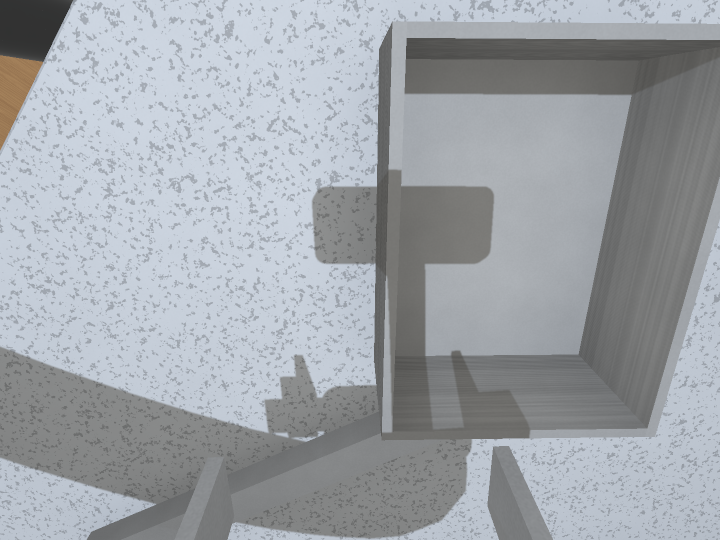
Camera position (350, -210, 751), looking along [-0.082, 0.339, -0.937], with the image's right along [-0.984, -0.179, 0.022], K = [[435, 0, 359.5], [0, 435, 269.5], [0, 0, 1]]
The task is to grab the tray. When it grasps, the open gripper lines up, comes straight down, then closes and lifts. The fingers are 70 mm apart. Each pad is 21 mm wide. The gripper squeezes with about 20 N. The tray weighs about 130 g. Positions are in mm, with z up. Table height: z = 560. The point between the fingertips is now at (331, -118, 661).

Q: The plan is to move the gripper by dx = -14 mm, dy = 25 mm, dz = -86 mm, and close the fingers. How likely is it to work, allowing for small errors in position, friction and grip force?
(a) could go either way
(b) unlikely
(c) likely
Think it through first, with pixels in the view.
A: Open fingertips: (303, 380) and (449, 375)
Their height above the table: 14 mm
Way in: a finger hits the tray at (481, 438).
Answer: b

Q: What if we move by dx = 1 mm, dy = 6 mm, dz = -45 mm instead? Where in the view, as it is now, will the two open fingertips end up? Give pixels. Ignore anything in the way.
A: (259, 397) and (446, 390)

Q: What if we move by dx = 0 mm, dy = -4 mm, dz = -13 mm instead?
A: (242, 437) and (480, 428)

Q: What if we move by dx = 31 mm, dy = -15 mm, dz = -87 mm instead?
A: (213, 288) and (373, 283)

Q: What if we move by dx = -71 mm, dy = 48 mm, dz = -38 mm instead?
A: (422, 518) and (596, 511)

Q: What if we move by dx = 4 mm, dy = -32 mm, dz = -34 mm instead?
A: (254, 319) and (473, 312)
